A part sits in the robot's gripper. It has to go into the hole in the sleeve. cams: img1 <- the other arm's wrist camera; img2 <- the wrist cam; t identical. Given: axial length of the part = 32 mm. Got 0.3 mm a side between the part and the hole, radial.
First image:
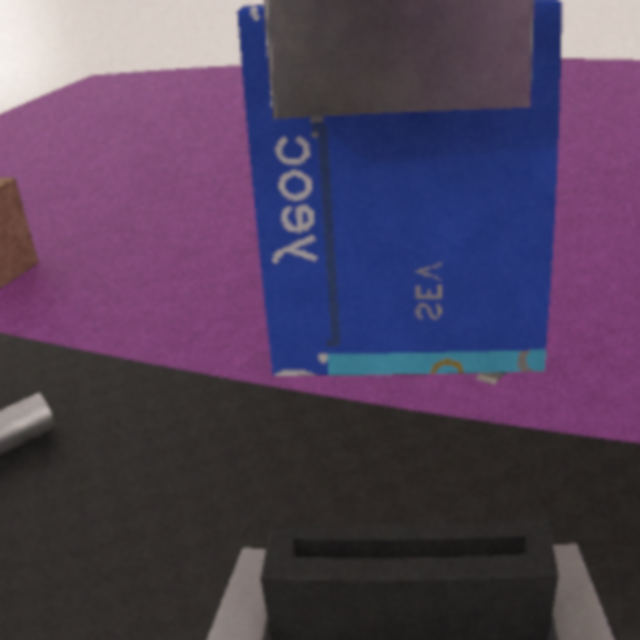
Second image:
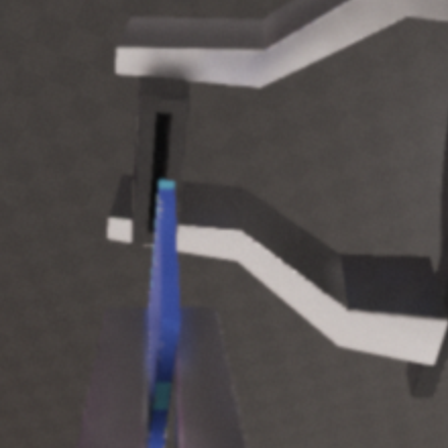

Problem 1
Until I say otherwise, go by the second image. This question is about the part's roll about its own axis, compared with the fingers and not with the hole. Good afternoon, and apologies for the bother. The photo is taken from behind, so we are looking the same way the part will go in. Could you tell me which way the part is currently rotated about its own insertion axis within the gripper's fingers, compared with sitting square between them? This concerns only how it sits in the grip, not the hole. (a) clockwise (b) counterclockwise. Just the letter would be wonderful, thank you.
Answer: a
